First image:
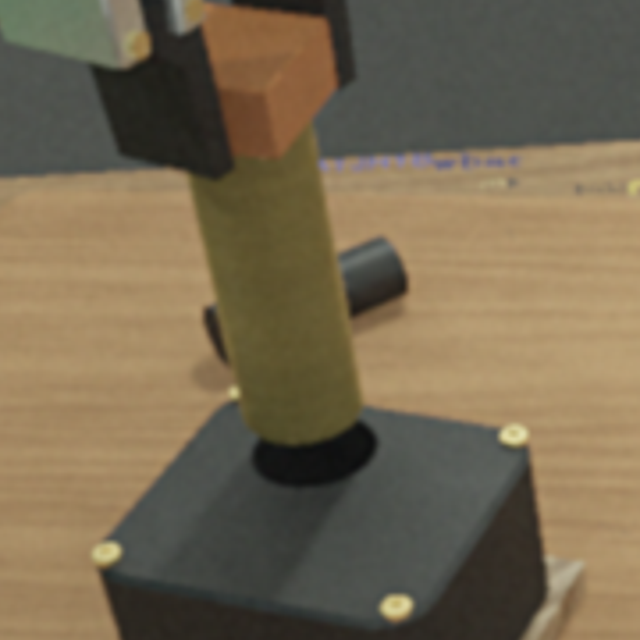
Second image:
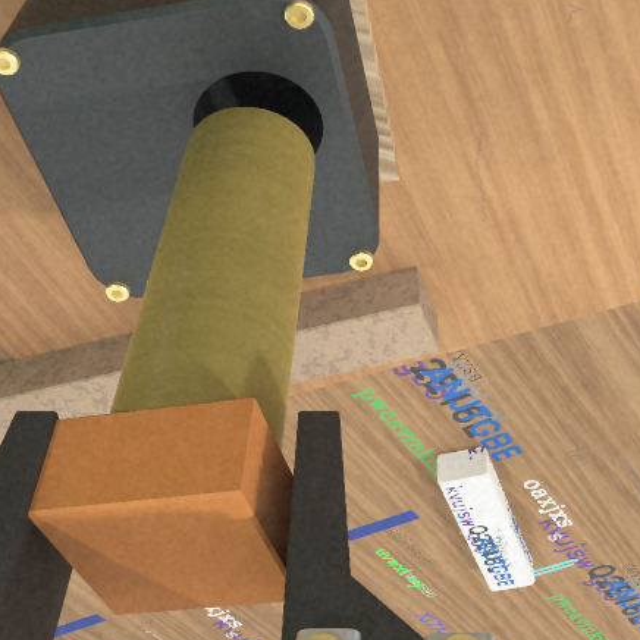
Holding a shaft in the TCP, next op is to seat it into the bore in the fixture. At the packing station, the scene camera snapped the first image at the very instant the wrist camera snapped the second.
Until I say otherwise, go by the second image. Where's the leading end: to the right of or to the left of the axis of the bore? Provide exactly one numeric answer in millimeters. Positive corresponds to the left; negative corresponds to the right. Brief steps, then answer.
Leading end at x=251, y=159, bore at x=258, y=126
Gap along the axis ≈ 11.7 mm
Pushed straight in, it lands at x=256, y=126
Its miss has a component of 1.6 px to the left
Scale that way ≈ 4.72 px/mm
Offset = 1.6 / 4.72 = 0.3 mm
So: +0.3

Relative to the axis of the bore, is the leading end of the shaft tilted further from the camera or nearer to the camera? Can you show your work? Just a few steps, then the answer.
Leading end at x=251, y=159
50 mm back along its center line: x=212, y=353
If it were straight, that would be at x=219, y=345
The difference has a component of 8.7 px further from the camera
At about 4.1 px/mm, that's 8.7 / 4.1 = 2.1 mm
Its tail end leans asin(2.1 / 50) = 2° that way, so its leading end points nearer to the camera
So: nearer

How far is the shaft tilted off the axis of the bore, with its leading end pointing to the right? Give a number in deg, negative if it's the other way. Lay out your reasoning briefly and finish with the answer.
Leading end at x=251, y=159
50 mm back along its center line: x=212, y=353
If it were straight, that would be at x=219, y=345
The difference has a component of 5.3 px to the left
At about 6.23 px/mm, that's 5.3 / 6.23 = 0.9 mm
Its tail end leans asin(0.9 / 50) = 1° that way, so its leading end points to the right
So: +1

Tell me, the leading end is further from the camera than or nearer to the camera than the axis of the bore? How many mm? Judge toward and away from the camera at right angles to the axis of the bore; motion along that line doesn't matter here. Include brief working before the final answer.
The second image: leading end at x=251, y=159, bore at x=258, y=126
The first image: leading end at x=303, y=406, bore at x=314, y=450
Let g be the gap along the axis, d the offset away from the second image's camera, and s the offset to the right in the second image
s ≈ -0.3 mm
In the second image it looks 6.7 mm out along the axis: 0.58 g + 0.81 d = 6.7
In the first image it looks 9.6 mm out along the axis: 0.83 g - 0.47 d + 0.32 s = 9.6
Solving: g = 11.6 mm, d = -0.1 mm
So: nearer, 0.1 mm

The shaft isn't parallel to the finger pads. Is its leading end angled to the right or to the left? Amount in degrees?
right, 1°
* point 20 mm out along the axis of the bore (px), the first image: x=297, y=373
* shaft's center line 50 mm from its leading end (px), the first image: x=261, y=205
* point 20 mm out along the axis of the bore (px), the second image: x=248, y=185
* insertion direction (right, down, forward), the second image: [0.00, -0.63, 0.78]
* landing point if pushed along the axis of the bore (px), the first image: x=312, y=450
